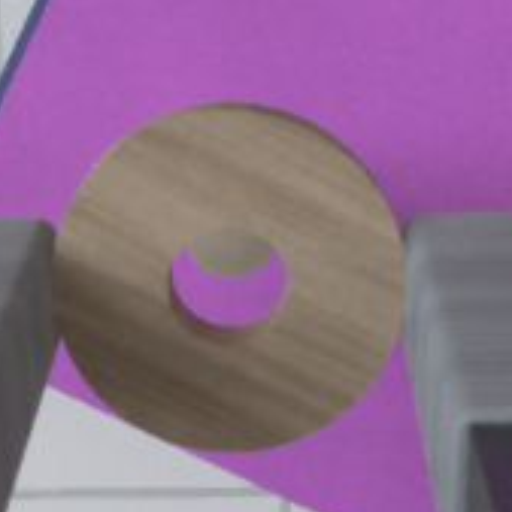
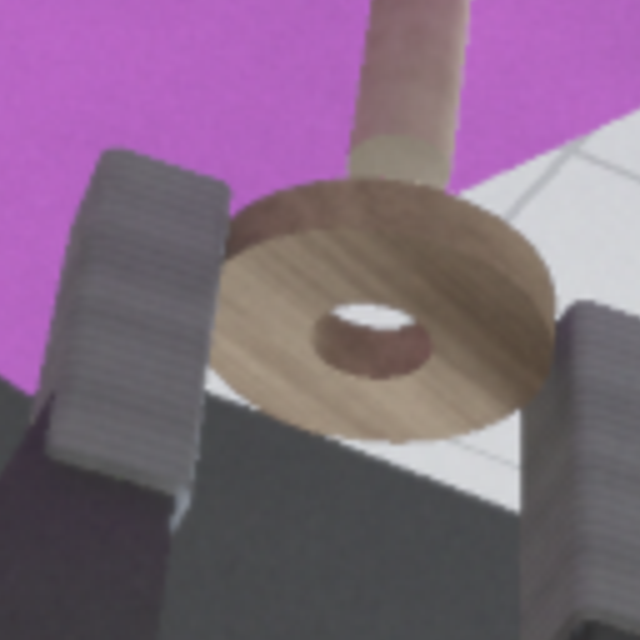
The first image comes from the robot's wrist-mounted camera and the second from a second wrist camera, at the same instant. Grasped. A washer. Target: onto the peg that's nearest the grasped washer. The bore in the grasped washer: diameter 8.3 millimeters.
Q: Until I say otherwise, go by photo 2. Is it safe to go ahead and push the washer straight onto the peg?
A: Yes. It's lined up and straight, so push it straight on.
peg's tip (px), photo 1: (230, 232)
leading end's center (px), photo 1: (230, 270)
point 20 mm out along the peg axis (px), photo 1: (220, 304)
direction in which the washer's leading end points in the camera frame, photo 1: [0.00, -0.23, 0.97]
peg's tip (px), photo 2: (398, 170)
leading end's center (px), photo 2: (378, 290)
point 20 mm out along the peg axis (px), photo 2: (367, 402)
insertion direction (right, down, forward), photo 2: [0.15, -0.83, 0.54]
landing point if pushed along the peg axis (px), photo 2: (394, 167)
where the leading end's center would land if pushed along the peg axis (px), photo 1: (235, 234)

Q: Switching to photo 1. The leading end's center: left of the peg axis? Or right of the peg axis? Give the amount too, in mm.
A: right, 0.3 mm
